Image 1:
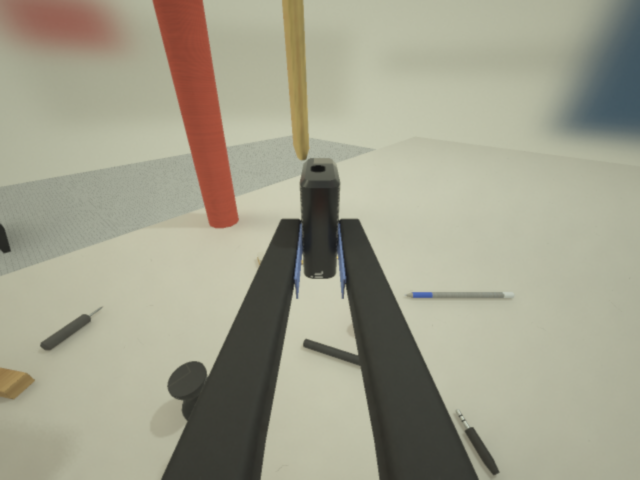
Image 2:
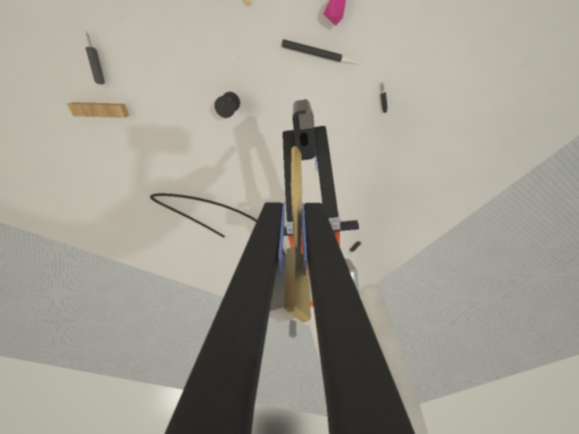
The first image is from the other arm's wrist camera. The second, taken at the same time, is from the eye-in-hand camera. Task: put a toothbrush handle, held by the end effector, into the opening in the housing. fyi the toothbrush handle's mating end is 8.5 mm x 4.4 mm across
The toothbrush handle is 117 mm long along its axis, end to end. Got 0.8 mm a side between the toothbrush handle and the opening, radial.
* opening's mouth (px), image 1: [318, 168]
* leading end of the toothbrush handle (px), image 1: [301, 158]
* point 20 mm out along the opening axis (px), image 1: [317, 111]
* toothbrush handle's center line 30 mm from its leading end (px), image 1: [295, 56]
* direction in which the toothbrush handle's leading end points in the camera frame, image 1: [0.01, 0.78, 0.63]
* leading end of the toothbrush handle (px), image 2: [296, 149]
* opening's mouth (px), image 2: [303, 139]
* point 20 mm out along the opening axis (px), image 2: [304, 149]
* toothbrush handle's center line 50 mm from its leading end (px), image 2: [296, 191]
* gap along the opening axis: 5 mm
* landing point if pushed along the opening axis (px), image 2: [296, 146]
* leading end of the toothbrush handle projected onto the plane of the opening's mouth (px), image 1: [302, 171]
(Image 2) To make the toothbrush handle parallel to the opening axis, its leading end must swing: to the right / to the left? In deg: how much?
left, 0.3°
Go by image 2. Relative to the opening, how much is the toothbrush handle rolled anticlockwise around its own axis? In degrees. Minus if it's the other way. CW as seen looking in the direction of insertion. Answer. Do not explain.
23.1
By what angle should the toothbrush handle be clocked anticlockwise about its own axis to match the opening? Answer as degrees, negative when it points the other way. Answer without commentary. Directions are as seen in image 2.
-23.1
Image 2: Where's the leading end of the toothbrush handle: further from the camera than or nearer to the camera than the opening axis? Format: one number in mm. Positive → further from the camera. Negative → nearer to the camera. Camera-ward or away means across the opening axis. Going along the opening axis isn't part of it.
5
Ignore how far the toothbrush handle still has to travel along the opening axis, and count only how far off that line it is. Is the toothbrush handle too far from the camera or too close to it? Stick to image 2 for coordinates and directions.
Too far from the camera, by 5 mm.
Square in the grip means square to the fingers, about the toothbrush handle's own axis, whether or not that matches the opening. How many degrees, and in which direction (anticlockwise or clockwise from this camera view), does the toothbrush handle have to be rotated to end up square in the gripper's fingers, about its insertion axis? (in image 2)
30.9°, clockwise
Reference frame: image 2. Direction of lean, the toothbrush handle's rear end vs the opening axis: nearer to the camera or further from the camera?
further
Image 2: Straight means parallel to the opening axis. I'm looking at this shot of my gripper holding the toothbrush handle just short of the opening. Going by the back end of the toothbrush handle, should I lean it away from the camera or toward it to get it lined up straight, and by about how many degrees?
Toward the camera, 6.6°
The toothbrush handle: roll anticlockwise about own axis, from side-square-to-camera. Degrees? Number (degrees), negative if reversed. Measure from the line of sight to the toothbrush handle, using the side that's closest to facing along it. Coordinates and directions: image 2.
29.2
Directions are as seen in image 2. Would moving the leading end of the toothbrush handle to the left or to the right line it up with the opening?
right
